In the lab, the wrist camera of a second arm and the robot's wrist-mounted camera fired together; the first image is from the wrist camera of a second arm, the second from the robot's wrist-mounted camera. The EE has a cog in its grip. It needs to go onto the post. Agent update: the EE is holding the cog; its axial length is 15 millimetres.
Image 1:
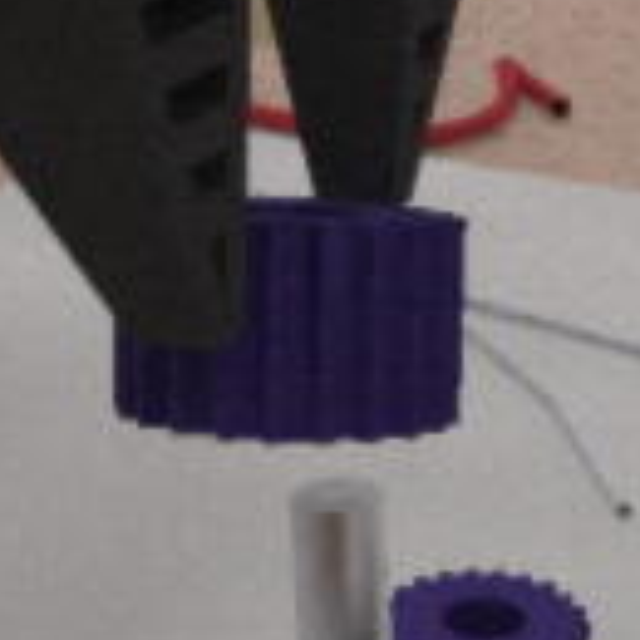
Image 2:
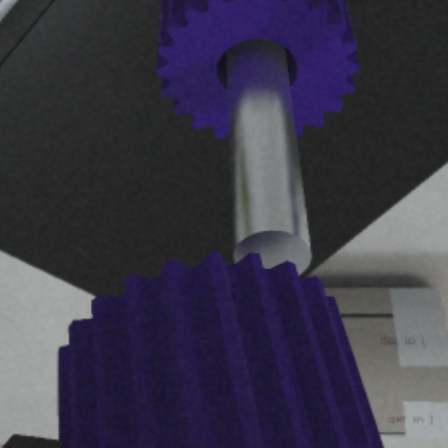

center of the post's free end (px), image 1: (336, 495)
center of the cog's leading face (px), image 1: (290, 413)
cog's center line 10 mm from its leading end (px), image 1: (292, 277)
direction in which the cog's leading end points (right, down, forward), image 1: [-0.06, 0.96, 0.26]
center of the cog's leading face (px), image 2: (201, 349)
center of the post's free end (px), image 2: (272, 256)
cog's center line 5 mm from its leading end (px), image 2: (211, 409)
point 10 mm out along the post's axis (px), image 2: (280, 361)
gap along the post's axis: 9 mm
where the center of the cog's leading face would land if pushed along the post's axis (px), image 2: (201, 255)
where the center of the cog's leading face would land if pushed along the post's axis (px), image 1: (298, 526)

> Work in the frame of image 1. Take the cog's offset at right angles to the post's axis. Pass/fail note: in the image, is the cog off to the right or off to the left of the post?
Off to the left
